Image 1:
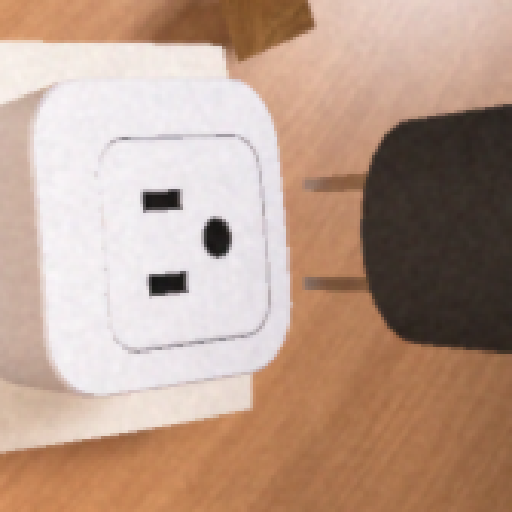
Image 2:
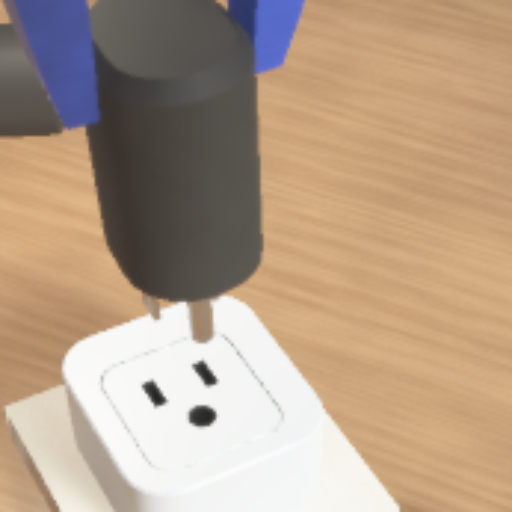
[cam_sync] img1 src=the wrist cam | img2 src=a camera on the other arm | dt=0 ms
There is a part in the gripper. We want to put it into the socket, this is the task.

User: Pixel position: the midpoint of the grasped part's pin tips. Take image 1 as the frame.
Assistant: (342, 234)

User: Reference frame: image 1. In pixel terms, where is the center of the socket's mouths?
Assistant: (190, 240)

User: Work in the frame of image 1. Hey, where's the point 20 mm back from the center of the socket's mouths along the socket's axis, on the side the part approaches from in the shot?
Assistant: (272, 233)

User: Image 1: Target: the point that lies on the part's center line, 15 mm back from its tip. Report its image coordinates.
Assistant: (420, 232)

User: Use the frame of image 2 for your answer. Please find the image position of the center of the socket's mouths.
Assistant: (190, 398)

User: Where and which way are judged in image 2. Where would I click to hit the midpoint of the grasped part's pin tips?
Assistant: (191, 317)

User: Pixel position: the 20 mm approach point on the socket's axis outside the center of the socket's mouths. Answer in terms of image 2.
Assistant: (185, 333)

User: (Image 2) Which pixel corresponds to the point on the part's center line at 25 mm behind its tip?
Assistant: (180, 215)

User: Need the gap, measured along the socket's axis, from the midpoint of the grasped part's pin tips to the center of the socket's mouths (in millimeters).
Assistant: 29.3

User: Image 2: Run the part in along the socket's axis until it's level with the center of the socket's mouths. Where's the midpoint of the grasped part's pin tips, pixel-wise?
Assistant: (197, 416)

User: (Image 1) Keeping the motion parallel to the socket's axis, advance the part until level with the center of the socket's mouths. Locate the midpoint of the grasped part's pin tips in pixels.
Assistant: (215, 243)

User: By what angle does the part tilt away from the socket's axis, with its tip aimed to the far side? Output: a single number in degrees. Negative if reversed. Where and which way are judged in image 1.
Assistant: 2

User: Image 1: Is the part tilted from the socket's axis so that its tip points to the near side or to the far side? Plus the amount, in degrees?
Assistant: 2° to the far side

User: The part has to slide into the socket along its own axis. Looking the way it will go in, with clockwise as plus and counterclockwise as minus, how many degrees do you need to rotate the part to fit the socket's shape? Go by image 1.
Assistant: -4°

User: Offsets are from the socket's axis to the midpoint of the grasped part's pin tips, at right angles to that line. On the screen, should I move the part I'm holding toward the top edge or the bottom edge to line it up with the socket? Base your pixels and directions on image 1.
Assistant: top

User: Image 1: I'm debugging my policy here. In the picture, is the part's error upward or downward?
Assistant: Downward

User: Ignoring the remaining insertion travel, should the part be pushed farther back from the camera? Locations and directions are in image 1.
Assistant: No.

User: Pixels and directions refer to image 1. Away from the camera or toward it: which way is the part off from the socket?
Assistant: away

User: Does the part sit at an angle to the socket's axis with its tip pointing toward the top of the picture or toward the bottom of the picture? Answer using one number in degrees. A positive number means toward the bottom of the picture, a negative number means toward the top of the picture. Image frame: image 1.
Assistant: -2

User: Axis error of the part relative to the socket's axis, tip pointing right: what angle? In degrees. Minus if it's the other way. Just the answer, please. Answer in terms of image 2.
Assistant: 2
